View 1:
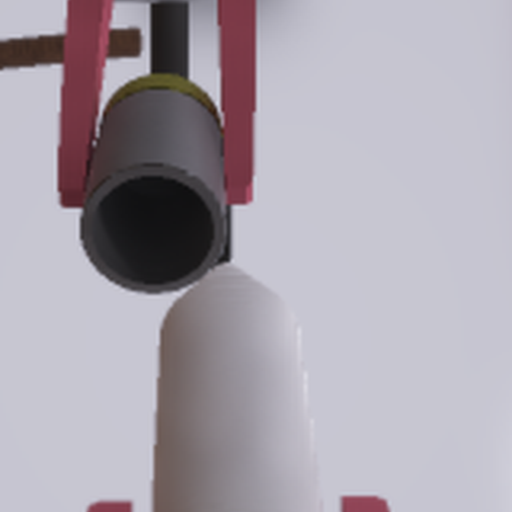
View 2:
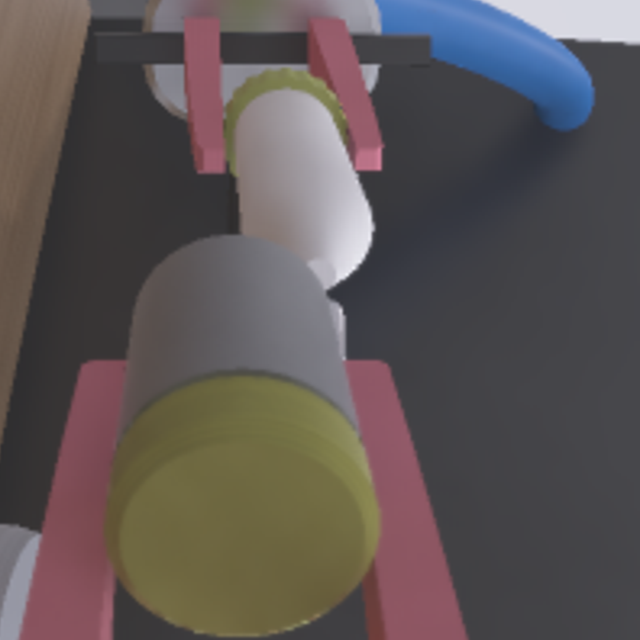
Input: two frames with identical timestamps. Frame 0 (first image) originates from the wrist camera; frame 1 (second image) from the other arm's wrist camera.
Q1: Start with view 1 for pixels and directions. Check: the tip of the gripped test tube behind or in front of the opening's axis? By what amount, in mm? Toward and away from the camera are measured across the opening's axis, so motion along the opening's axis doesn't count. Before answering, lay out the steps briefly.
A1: Leading end at [226, 276], opening at [152, 231]
Gap along the axis ≈ 16.0 mm
Pushed straight in, it lands at [224, 234]
Its miss has a component of 1.9 px away from the viewer
Scale that way ≈ 4.72 px/mm
Offset = 1.9 / 4.72 = 0.4 mm
So: Behind, 0.4 mm
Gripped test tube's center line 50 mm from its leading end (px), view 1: [234, 456]
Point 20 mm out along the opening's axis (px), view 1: [148, 285]
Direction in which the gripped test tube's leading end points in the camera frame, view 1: [-0.02, -0.54, 0.84]
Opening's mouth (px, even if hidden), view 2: [232, 326]
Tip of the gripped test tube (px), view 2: [318, 275]
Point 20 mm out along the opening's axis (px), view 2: [229, 271]
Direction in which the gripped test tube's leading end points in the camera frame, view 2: [0.00, 0.29, -0.96]
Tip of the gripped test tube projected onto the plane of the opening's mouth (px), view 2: [328, 319]
